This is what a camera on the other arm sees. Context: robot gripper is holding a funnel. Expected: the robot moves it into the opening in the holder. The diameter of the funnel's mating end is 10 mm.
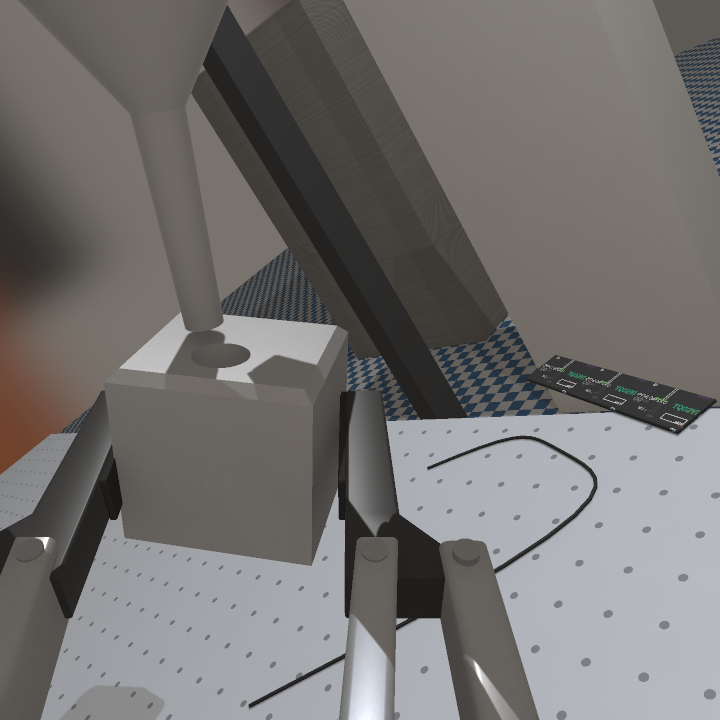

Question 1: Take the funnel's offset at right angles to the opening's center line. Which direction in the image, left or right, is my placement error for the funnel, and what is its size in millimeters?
Left, 2.9 mm
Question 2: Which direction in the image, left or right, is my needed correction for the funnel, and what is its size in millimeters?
Right, 2.9 mm
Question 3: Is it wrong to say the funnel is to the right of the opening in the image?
Yes
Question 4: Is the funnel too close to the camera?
No.
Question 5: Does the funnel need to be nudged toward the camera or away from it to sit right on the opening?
Toward it
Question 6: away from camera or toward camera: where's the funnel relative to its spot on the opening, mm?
away from camera, 10.6 mm
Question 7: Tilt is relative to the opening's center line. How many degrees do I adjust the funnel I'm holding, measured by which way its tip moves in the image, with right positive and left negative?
-8°
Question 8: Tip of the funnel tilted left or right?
Right
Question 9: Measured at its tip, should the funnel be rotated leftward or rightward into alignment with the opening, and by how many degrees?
Leftward, 8°
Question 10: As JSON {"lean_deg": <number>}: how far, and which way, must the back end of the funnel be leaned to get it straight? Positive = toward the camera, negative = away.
{"lean_deg": 2}
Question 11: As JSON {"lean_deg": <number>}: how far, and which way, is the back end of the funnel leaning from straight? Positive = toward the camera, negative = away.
{"lean_deg": -2}
